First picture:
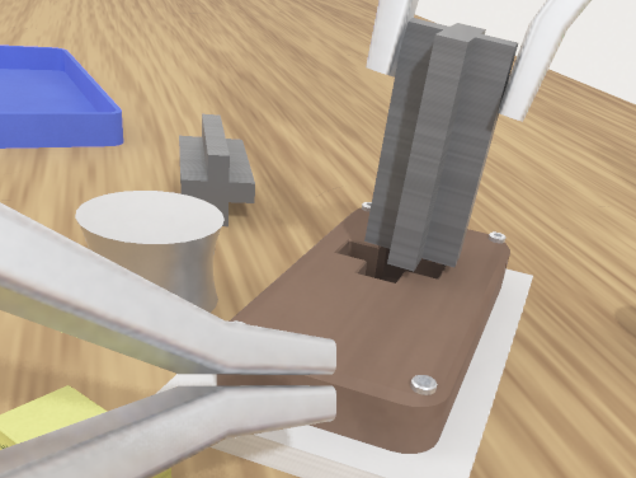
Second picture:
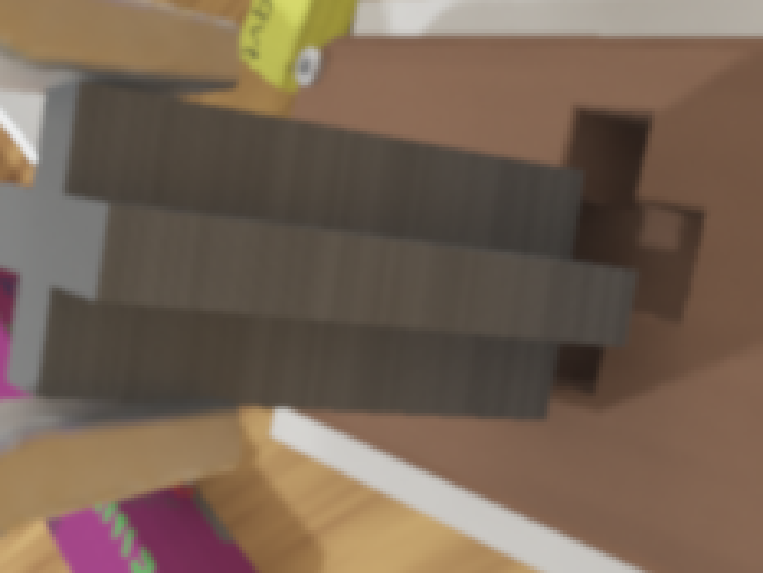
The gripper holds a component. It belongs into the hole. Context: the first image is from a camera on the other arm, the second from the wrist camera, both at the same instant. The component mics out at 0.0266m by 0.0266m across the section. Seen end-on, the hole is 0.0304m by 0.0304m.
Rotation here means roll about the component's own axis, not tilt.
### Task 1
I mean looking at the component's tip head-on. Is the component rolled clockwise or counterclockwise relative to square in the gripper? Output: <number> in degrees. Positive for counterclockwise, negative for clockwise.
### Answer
5.9
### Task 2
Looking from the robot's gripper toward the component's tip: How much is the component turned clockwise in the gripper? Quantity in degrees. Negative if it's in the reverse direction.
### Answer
5.9
